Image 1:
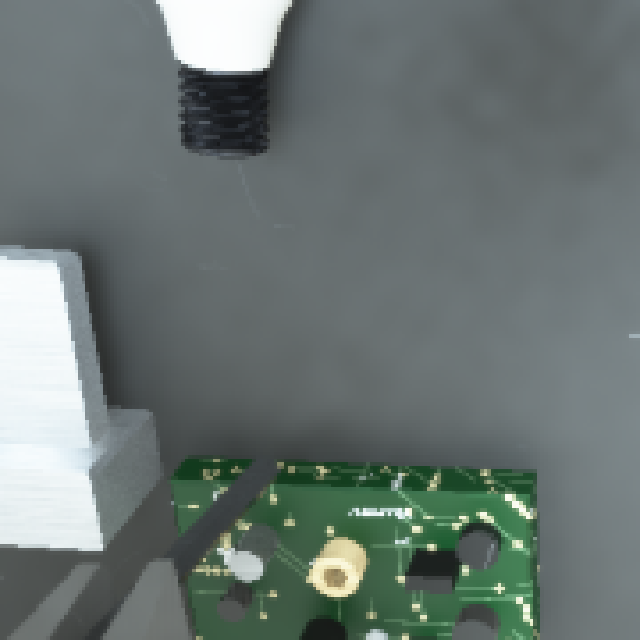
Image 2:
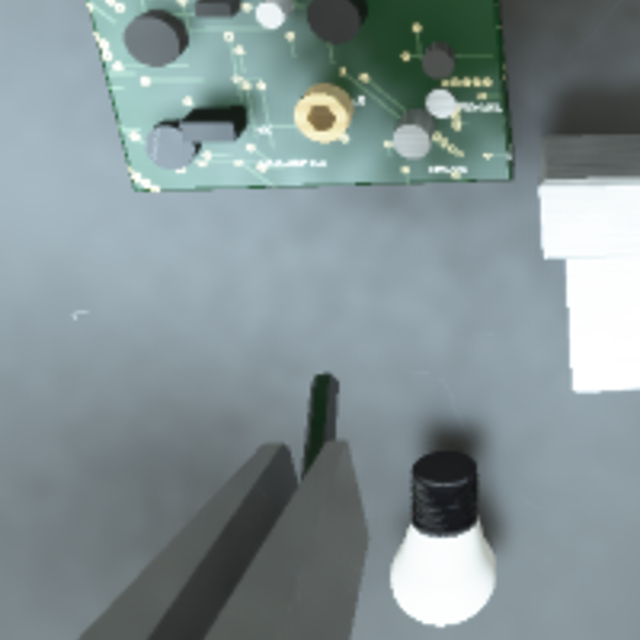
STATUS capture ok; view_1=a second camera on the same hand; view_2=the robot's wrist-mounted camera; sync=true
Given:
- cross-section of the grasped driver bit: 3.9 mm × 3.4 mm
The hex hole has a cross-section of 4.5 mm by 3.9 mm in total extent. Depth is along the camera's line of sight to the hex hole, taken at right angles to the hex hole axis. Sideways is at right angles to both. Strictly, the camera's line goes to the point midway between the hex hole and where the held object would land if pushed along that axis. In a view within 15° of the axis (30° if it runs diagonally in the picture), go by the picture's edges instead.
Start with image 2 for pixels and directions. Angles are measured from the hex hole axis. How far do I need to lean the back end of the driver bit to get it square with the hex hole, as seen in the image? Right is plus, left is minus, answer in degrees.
-6.1°

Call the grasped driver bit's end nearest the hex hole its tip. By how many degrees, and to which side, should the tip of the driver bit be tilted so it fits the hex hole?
6.1° to the right

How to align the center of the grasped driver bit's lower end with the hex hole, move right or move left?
left

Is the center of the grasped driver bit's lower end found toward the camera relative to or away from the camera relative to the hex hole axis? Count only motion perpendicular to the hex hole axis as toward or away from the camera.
away

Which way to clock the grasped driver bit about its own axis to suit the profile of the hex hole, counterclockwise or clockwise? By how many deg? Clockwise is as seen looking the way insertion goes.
Can't tell exactly from this view: probably between 9.0 deg clockwise and 23.0 deg counterclockwise. I'd look again from closer, or from another side.
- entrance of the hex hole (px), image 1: (334, 577)
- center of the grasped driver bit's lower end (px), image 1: (267, 467)
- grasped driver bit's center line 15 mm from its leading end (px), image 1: (215, 524)
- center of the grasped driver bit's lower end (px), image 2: (325, 382)
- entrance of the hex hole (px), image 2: (321, 118)
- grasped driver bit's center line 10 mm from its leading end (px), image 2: (322, 417)
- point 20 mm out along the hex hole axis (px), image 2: (296, 161)
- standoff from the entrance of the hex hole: 0.0239 m
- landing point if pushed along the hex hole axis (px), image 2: (349, 311)
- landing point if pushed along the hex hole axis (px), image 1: (317, 391)

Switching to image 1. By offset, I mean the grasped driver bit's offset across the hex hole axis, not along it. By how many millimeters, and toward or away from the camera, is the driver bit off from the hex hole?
28.8 mm toward the camera.
